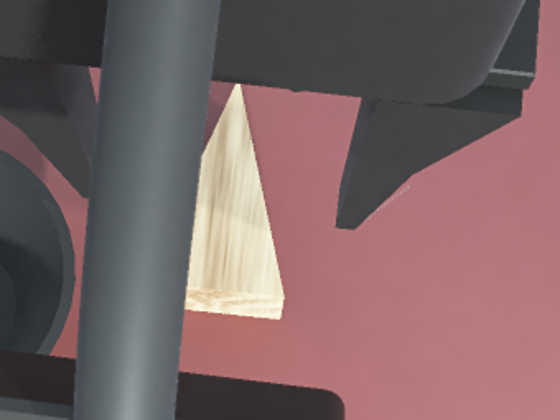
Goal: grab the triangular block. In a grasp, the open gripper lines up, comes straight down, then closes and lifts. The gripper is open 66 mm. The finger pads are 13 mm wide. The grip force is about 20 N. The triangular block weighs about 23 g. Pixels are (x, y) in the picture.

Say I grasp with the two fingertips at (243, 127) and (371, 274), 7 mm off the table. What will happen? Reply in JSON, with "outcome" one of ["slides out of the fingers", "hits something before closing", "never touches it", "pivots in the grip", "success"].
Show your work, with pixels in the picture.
Way in: a finger hits the triangular block at (240, 88).
Answer: {"outcome": "hits something before closing"}
